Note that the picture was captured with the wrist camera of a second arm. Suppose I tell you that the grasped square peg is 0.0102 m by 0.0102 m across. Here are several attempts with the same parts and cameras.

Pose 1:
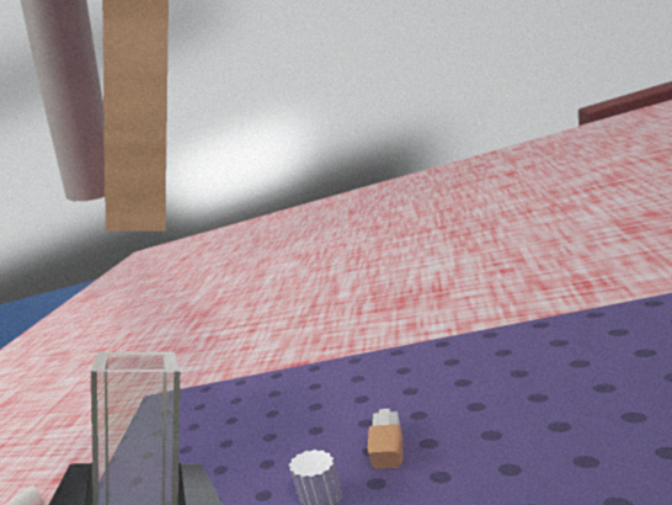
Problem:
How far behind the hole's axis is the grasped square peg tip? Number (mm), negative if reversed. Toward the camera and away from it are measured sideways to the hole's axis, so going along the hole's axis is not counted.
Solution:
0.0

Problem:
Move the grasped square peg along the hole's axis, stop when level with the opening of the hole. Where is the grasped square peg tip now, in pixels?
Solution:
(135, 361)

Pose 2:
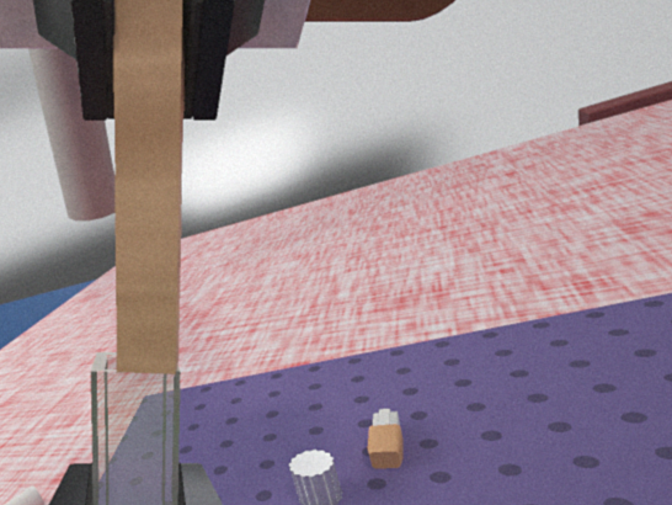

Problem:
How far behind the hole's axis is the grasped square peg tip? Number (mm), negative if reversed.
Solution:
-4.1

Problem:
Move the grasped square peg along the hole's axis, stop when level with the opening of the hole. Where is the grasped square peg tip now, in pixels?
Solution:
(149, 366)

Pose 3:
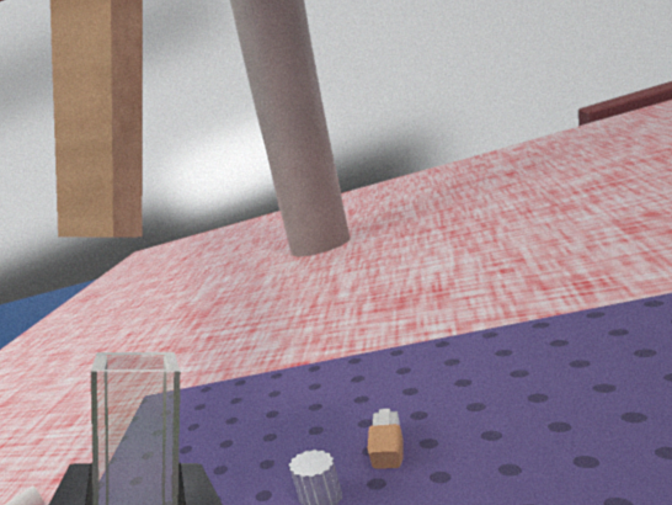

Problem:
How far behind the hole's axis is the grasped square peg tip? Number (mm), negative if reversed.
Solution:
-7.1

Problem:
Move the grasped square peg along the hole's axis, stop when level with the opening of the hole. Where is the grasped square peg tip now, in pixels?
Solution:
(103, 371)

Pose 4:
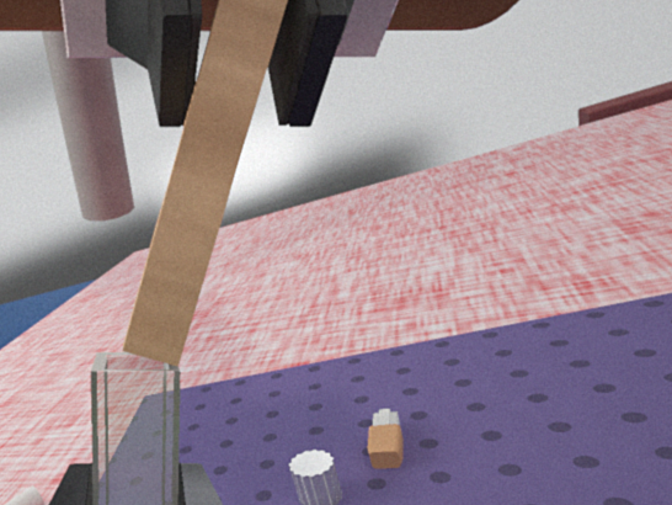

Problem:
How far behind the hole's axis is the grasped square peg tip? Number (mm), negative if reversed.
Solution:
-1.9

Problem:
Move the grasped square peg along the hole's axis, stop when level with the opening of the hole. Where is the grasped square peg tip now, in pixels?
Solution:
(149, 364)
